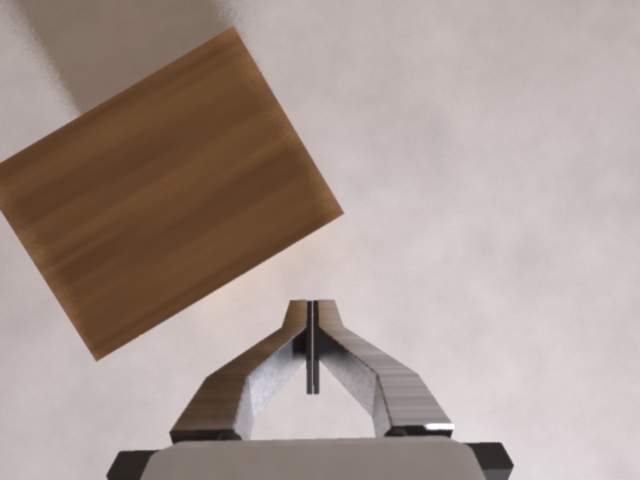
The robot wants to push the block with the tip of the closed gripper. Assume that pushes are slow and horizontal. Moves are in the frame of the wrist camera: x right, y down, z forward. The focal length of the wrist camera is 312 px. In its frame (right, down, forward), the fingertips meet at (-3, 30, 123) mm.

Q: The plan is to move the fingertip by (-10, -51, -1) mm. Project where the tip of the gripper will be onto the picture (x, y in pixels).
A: (287, 186)

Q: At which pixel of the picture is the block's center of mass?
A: (208, 206)

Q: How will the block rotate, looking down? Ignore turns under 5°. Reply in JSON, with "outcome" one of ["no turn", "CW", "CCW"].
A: {"outcome": "CCW"}
